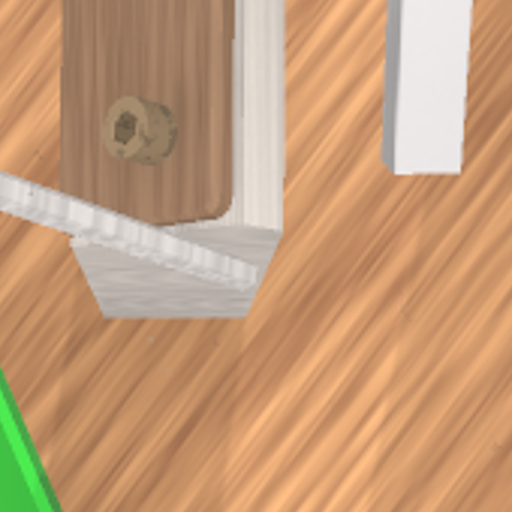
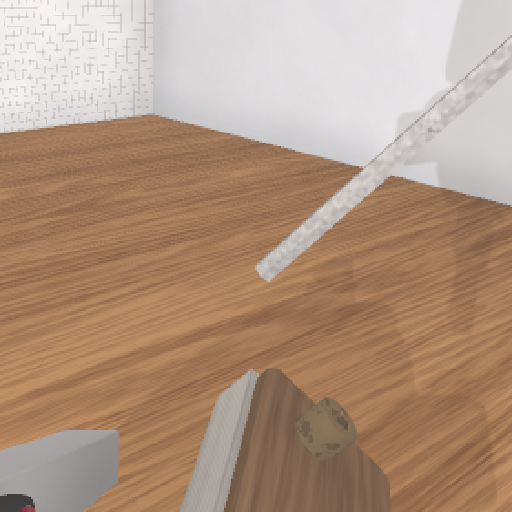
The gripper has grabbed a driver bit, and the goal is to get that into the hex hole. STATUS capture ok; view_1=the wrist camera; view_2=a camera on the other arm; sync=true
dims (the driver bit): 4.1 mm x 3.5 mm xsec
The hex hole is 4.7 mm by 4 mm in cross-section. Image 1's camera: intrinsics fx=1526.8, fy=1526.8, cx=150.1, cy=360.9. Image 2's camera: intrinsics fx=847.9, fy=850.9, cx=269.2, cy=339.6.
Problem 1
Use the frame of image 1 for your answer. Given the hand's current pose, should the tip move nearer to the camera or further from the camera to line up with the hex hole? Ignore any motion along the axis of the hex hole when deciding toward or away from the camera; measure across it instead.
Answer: Further
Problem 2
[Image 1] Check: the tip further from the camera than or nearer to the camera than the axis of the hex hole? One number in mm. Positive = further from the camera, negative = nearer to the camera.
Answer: -26.9
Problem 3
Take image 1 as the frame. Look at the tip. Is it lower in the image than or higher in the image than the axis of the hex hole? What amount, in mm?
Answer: 15.6 mm lower
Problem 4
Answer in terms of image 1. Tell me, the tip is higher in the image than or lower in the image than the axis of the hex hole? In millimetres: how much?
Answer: 15.6 mm lower
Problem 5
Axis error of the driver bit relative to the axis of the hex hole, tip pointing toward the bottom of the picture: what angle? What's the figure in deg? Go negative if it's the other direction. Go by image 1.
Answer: 6.8
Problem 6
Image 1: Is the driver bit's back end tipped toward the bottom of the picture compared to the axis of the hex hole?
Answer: No
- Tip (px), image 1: (246, 276)
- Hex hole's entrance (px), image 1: (124, 127)
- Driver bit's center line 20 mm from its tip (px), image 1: (137, 238)
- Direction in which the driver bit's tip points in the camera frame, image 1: [0.67, 0.18, 0.72]
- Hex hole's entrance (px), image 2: (340, 418)
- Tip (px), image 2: (262, 273)
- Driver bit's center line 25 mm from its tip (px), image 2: (365, 181)
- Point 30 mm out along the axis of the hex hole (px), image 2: (491, 303)
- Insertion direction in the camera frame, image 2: [-0.72, 0.60, 0.36]
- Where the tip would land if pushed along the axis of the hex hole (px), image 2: (261, 274)
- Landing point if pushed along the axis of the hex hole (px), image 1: (248, 276)
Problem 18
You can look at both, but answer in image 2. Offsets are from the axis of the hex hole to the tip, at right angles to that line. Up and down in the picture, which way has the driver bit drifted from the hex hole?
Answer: Up
